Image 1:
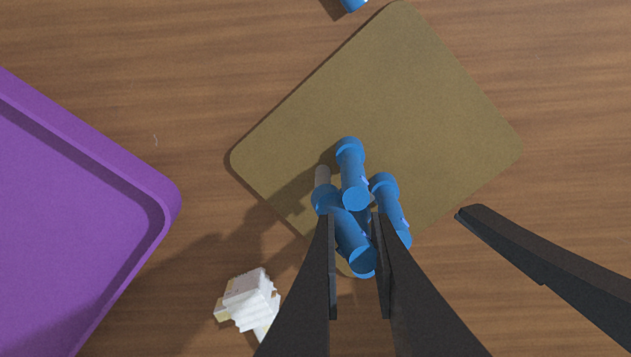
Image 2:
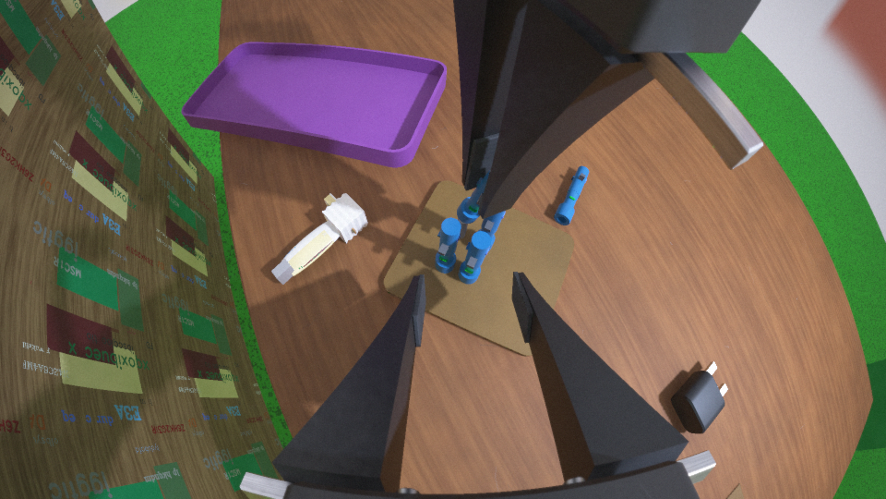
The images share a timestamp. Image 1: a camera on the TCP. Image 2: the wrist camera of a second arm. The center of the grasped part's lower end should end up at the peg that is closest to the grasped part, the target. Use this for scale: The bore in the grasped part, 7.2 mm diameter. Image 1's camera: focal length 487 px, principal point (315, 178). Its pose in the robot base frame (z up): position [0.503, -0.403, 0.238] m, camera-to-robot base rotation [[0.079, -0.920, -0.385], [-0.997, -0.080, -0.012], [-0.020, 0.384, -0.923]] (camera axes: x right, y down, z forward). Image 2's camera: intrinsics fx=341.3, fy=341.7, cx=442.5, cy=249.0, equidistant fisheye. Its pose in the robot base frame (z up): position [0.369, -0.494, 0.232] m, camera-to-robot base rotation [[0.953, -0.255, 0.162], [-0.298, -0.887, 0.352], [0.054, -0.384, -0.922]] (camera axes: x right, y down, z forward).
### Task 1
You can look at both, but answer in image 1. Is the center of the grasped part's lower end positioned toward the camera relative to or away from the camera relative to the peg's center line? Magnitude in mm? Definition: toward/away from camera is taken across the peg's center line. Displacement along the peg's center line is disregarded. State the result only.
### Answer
toward, 0.7 mm

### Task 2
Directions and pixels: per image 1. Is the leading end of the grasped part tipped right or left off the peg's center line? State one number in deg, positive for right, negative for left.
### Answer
-13

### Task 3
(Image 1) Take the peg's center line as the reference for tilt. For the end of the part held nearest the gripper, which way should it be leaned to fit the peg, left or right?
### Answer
left

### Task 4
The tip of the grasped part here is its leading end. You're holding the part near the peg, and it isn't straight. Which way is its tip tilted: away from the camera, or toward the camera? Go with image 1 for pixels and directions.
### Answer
away
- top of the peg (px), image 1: (322, 191)
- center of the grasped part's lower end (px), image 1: (325, 198)
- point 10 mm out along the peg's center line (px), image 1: (322, 201)
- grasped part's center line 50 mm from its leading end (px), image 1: (360, 254)
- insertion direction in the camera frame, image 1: [0.02, -0.38, 0.92]
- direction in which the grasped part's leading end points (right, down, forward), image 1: [-0.20, -0.31, 0.93]
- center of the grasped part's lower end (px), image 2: (467, 213)
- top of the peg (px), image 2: (463, 218)
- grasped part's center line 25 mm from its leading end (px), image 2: (479, 198)
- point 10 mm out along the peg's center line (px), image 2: (465, 210)
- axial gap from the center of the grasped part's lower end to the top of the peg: 8.4 mm
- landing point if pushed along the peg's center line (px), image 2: (465, 220)
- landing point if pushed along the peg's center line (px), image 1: (325, 189)
